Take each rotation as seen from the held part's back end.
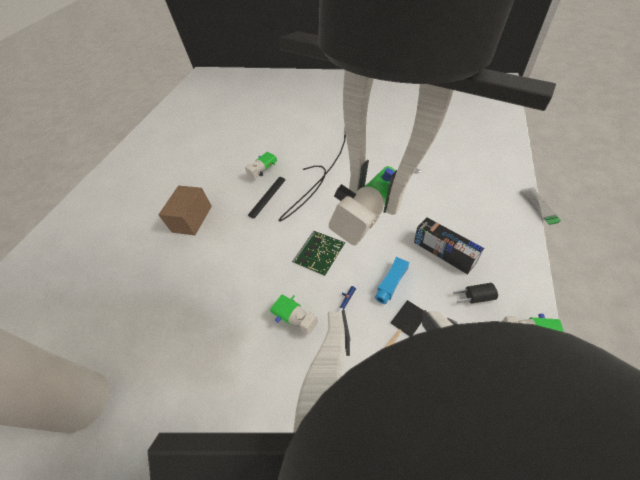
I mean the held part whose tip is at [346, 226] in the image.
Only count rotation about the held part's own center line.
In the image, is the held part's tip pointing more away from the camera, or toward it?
Toward
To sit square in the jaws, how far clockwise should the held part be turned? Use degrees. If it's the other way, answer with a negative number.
15.1
